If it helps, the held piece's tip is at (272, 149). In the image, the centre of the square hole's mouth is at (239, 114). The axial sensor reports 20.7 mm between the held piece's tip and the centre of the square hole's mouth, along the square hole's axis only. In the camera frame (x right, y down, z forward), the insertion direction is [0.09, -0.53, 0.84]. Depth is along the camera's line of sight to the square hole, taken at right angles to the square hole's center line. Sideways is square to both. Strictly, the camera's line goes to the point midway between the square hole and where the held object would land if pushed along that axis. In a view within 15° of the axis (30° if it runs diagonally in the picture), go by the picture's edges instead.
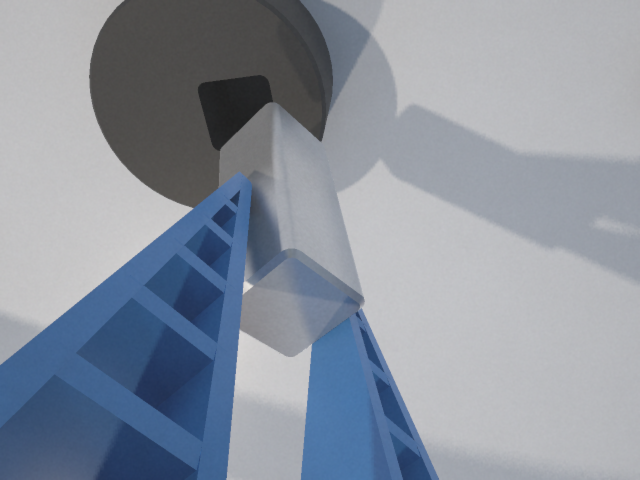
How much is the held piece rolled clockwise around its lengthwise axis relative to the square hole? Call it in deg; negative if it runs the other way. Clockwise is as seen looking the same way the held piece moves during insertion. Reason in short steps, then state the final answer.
Across its leading end, its midline runs from (248, 171) to (298, 125)
Matched to the square hole, that would run from (238, 156) to (307, 142)
So it's rolled about 34° anticlockwise
Final answer: -34

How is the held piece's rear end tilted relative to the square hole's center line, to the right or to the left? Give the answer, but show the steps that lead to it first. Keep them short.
Leading end at (272, 149)
50 mm back along its center line: (285, 260)
If it were straight, that would be at (235, 240)
The difference has a component of 54.1 px to the right
At about 4.6 px/mm, that's 54.1 / 4.6 = 11.8 mm
Its rear end leans asin(11.8 / 50) = 14° that way, so its leading end points to the left
Final answer: right

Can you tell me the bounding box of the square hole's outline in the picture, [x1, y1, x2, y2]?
[195, 73, 281, 152]

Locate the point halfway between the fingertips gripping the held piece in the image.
(286, 231)

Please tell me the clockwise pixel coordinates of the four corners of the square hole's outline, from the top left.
(195, 83), (267, 73), (281, 144), (214, 152)

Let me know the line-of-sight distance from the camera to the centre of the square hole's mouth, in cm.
18.5 cm

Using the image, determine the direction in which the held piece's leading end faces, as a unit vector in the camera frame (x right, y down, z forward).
[-0.12, -0.62, 0.78]

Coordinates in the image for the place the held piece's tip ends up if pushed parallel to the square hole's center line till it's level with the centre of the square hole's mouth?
(283, 124)

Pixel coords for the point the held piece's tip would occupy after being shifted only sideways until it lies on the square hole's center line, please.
(224, 139)
